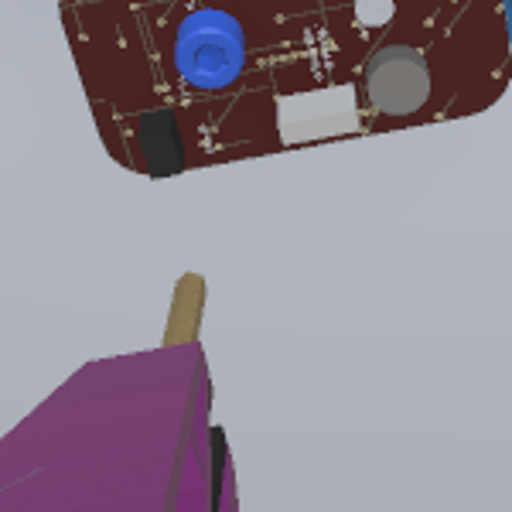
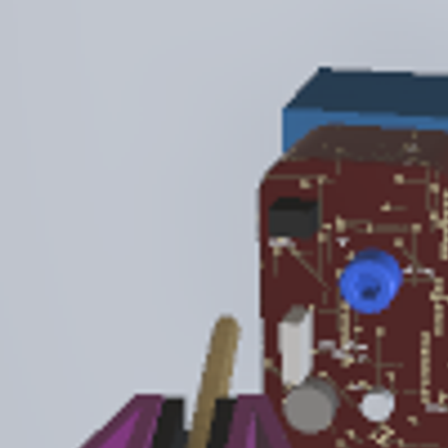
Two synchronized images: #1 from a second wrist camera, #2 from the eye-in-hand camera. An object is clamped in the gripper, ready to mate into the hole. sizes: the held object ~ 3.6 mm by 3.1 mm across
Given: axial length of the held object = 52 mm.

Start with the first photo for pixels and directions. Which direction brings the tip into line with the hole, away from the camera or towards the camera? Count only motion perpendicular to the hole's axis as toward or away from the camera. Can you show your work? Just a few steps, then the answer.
The first photo: tip at x=191, y=285, hole at x=209, y=60
The second photo: tip at x=227, y=327, hole at x=365, y=287
Let g be the gap along the axis, d the offset away from the first photo's camera, and s the offset to the right in the first photo
s ≈ -0.9 mm
In the first photo it looks 24.7 mm out along the axis: 0.48 g + 0.88 d = 24.7
In the second photo it looks -12.0 mm across the axis (right is positive): -0.97 d + 0.26 s = -12.0
Solving: g = 29.2 mm, d = 12.1 mm
Final answer: Towards
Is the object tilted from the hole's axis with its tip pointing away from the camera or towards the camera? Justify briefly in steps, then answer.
If it were straight, the object would be seen about 36° from end-on
It's seen about 23° from end-on
Its tail end leans 36 - 23 = 13° towards the camera, so its tip points away from the camera
Final answer: Away
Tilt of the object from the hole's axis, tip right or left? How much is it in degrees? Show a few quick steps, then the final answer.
Tip at x=191, y=285
10 mm back along its center line: x=184, y=321
If it were straight, that would be at x=189, y=340
The difference has a component of 5.6 px left
At about 9.44 px/mm, that's 5.6 / 9.44 = 0.6 mm
Its tail end leans asin(0.6 / 10) = 3° that way, so its tip points right
Final answer: 3° right
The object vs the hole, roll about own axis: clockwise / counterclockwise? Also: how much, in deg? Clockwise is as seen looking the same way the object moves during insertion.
Unclear from this view: somewhere between 16° clockwise and 15° counterclockwise. A closer look or another angle would help.
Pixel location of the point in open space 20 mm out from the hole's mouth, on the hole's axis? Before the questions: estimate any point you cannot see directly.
x=206, y=147
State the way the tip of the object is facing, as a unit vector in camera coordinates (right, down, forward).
[0.00, -0.43, 0.90]
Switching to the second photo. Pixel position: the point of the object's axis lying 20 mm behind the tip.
x=213, y=393
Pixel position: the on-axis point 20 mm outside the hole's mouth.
x=331, y=338
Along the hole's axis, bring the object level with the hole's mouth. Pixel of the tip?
x=289, y=253
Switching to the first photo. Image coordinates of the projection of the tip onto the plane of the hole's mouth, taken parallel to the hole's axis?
x=198, y=147
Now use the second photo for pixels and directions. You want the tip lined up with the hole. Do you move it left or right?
Right
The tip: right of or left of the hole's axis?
Left
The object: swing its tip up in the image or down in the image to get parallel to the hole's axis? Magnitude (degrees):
0°
